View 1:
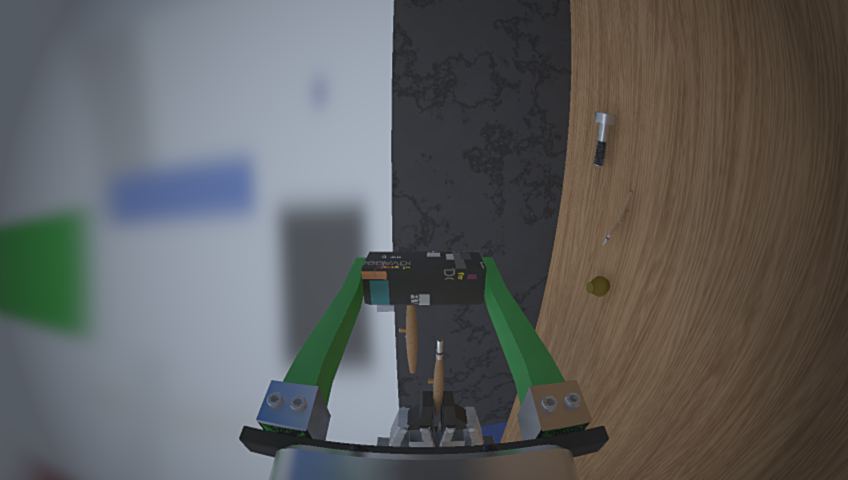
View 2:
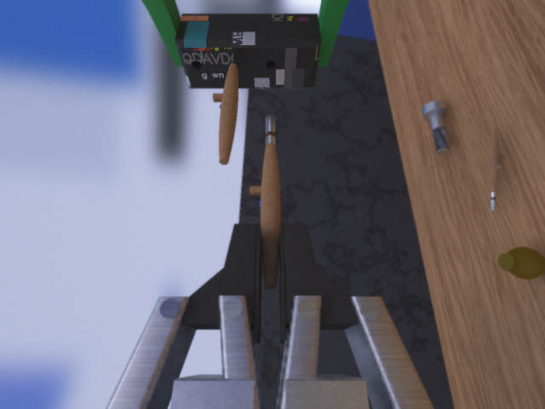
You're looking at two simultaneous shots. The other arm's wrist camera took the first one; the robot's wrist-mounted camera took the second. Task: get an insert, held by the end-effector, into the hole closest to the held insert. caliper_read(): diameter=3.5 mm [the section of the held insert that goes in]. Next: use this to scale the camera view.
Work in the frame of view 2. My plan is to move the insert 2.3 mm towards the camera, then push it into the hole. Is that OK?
Yes. It's already straight, so go ahead.
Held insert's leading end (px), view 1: (439, 340)
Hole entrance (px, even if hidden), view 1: (441, 298)
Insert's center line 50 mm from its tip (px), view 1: (438, 397)
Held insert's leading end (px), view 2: (270, 118)
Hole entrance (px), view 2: (270, 64)
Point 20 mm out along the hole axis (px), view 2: (270, 96)
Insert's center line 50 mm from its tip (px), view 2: (270, 234)
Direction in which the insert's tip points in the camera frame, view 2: [0.00, -0.88, 0.48]
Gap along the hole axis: 29.9 mm
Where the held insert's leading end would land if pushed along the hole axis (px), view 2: (270, 69)
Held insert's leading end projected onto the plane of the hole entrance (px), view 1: (441, 296)
